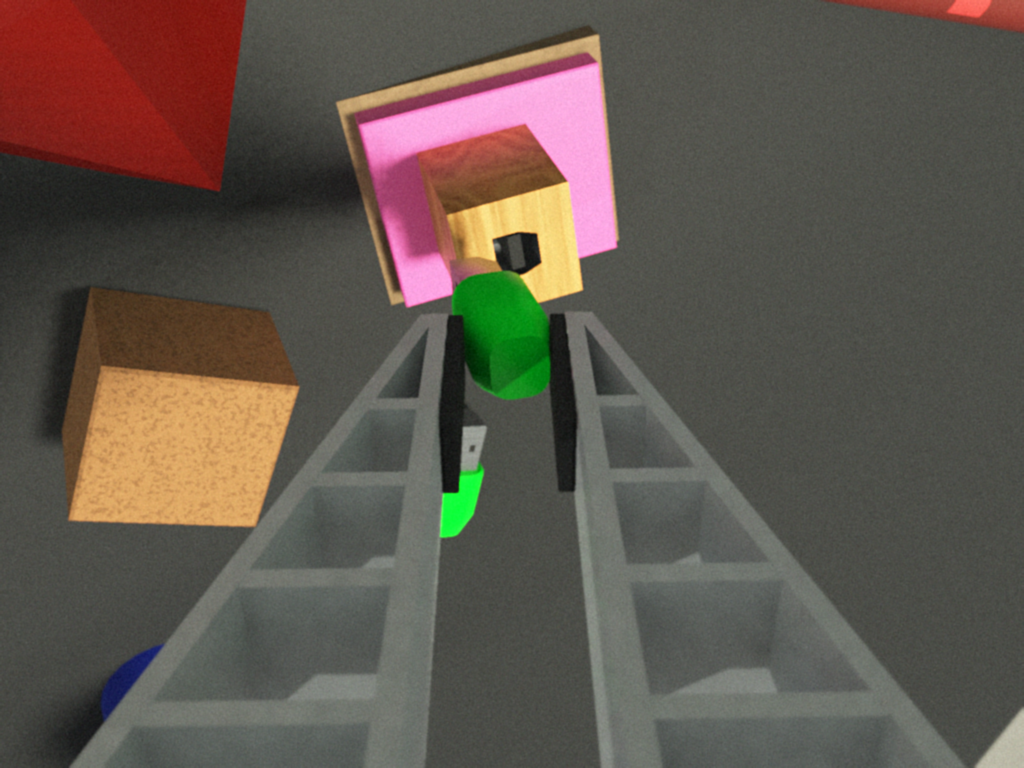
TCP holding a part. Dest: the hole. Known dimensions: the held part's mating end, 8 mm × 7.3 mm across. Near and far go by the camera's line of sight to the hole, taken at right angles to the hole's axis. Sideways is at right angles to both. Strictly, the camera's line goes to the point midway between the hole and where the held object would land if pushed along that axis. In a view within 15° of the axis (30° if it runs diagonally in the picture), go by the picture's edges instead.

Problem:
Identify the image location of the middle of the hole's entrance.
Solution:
[517, 254]
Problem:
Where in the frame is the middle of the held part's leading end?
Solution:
[474, 280]
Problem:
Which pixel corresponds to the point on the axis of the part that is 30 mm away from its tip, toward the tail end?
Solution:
[519, 367]
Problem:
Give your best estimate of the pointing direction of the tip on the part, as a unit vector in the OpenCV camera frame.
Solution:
[-0.23, -0.46, 0.86]
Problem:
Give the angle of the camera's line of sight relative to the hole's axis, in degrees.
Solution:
33 deg
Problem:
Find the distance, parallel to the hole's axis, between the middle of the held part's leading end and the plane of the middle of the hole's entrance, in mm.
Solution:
9.2 mm
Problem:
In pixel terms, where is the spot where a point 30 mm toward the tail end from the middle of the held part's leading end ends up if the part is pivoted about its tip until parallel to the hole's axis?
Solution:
[528, 393]
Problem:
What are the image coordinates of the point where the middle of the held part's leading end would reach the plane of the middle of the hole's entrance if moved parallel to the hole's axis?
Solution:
[460, 251]
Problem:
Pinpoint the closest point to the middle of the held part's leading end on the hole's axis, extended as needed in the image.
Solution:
[533, 282]
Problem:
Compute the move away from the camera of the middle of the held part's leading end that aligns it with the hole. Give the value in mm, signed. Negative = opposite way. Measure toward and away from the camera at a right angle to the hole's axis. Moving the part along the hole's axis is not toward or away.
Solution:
5.6
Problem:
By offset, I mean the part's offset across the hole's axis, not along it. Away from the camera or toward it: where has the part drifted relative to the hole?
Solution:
Toward it
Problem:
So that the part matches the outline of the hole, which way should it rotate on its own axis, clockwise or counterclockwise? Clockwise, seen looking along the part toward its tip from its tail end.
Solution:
counterclockwise
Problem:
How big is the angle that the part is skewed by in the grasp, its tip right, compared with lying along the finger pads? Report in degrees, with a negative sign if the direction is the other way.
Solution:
-13
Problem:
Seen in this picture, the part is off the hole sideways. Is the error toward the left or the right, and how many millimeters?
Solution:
Toward the left, 8.2 mm
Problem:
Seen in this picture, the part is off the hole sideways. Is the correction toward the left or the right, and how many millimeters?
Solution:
Toward the right, 8.2 mm
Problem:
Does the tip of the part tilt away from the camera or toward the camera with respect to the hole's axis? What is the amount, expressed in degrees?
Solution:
away, 8 deg
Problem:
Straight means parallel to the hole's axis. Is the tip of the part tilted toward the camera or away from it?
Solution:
away
